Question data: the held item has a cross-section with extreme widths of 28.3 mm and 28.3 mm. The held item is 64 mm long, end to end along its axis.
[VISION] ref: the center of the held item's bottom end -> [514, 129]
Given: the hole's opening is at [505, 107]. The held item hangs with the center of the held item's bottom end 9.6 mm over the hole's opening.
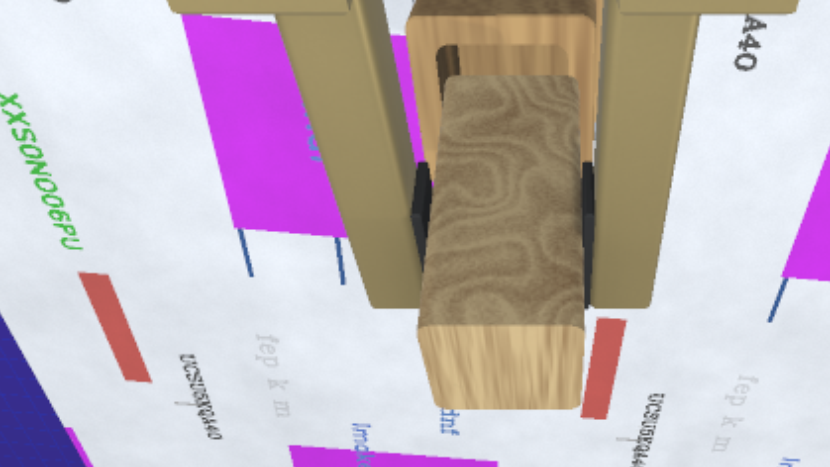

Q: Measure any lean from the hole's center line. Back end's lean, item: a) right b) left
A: a
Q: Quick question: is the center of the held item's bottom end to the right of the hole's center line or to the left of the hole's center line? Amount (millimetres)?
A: Right, 3 mm
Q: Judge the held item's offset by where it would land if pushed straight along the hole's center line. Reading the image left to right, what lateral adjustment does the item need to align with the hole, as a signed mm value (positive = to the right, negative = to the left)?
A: -3 mm
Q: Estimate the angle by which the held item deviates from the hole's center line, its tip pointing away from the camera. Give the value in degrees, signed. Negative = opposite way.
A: -12
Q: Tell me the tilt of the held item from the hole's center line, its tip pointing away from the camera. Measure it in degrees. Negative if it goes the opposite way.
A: -12
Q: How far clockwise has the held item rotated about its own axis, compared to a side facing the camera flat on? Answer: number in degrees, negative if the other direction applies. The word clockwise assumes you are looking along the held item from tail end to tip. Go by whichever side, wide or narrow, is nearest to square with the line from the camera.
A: -4
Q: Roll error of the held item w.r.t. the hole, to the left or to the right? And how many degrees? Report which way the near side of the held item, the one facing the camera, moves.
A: Right, 1°
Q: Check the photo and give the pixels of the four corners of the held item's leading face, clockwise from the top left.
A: [443, 75], [579, 75], [576, 176], [457, 176]
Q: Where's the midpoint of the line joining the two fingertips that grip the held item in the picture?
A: [511, 283]
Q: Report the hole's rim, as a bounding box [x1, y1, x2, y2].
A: [434, 44, 568, 163]
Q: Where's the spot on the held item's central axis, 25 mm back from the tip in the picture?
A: [511, 211]
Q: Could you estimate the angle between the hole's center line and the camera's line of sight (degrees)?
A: 27°
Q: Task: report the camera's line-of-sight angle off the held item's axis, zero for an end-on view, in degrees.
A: 41°
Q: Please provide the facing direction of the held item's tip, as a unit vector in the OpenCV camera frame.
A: [0.00, -0.85, 0.53]
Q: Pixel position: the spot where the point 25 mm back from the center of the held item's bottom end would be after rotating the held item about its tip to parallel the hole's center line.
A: [505, 190]
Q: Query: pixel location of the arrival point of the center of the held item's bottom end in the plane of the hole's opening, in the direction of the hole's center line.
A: [517, 108]
